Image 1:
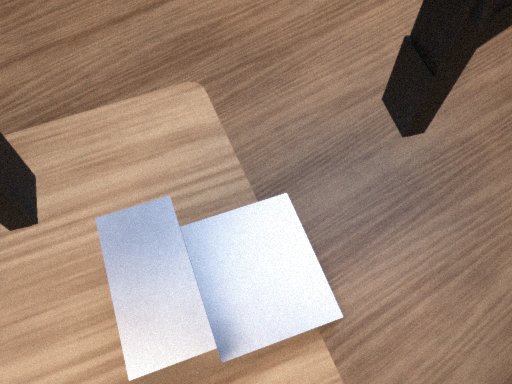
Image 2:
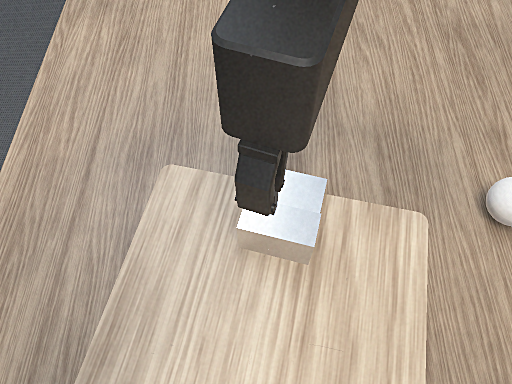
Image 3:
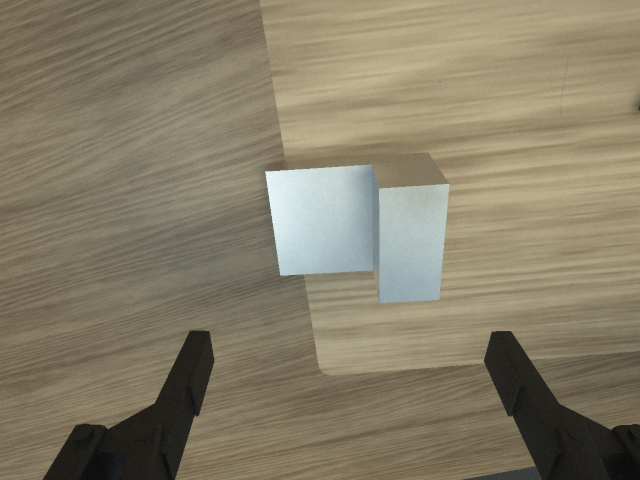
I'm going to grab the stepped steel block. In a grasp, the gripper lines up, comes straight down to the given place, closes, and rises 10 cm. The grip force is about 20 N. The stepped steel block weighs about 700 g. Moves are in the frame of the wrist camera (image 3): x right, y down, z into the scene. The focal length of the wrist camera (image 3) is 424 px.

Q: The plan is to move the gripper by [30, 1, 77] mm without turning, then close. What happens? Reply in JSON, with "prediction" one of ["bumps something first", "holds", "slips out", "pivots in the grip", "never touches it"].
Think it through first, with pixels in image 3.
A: Open fingertips: [310, 309] and [486, 309]
Their height above the table: 23 mm
Way in: clear.
Between the pads: nothing. They close 9 mm to the side of it.
Answer: {"prediction": "never touches it"}

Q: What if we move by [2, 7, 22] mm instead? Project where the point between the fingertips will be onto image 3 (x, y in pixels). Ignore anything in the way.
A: [350, 350]

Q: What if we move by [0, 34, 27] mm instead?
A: [345, 416]

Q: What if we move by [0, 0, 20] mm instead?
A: [346, 332]

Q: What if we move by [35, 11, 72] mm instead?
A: [409, 331]

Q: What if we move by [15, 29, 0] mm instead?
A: [396, 434]

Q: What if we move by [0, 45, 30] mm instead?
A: [344, 439]

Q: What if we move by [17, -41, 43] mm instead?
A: [383, 225]

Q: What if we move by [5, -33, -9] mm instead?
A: [367, 246]
